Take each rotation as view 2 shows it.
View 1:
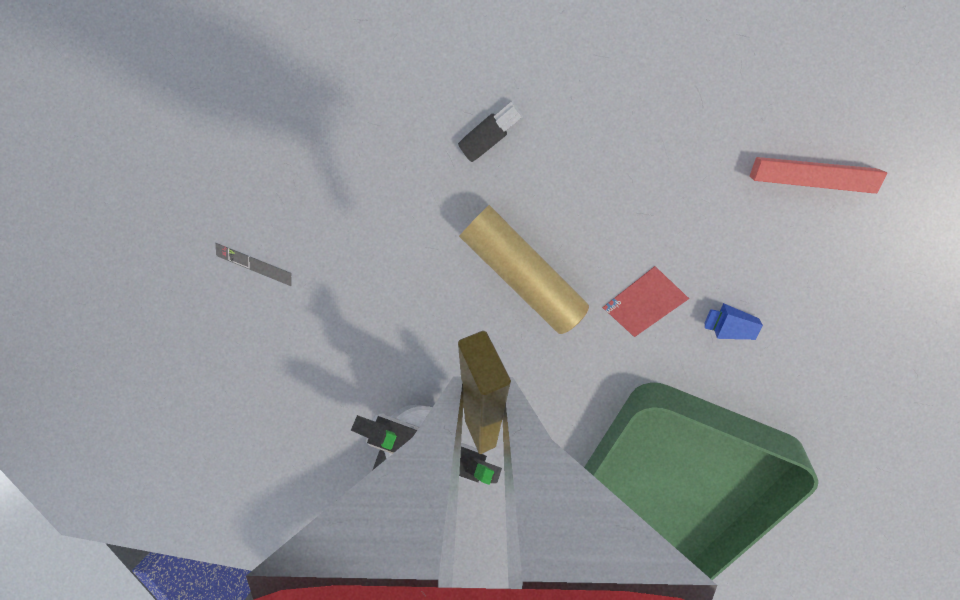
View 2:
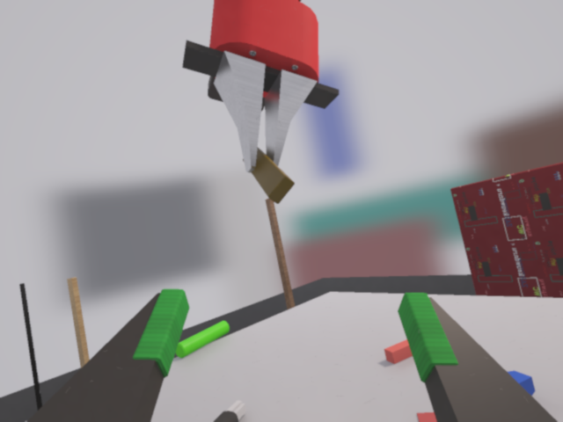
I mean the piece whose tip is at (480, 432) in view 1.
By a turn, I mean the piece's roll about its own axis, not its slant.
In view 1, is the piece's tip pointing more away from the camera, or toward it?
Away
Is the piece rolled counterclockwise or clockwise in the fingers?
Clockwise
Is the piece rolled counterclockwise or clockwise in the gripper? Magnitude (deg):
Clockwise, 25°
